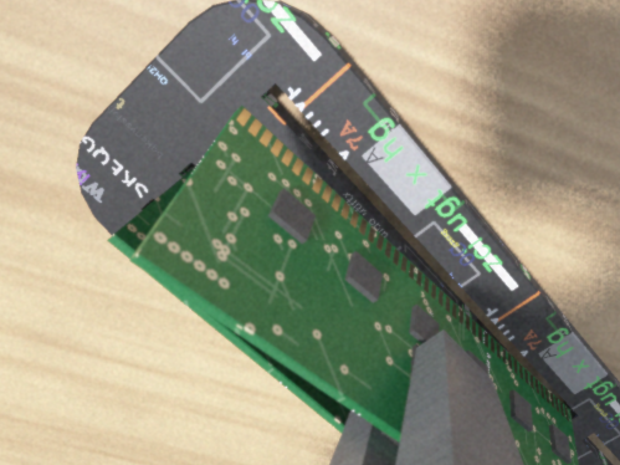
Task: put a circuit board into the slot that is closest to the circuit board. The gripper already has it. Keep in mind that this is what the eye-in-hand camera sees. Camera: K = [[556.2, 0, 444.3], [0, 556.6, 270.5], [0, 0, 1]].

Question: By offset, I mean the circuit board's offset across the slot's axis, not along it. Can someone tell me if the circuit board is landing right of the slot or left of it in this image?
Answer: It's landing left of it.
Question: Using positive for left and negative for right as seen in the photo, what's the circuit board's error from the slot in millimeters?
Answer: +1.1 mm
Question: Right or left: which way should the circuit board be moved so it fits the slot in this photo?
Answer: right
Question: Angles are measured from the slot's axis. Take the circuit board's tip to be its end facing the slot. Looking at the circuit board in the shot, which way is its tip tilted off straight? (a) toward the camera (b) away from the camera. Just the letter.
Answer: a
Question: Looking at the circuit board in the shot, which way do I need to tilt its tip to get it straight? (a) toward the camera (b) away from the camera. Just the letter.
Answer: b
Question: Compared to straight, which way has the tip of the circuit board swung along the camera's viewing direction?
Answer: Toward the camera
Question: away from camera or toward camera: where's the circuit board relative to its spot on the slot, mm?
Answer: toward camera, 1.5 mm
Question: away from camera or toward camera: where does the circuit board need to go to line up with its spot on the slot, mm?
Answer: away from camera, 1.5 mm
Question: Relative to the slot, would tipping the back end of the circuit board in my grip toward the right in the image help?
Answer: Yes
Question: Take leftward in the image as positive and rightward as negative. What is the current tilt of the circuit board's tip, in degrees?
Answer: -4°
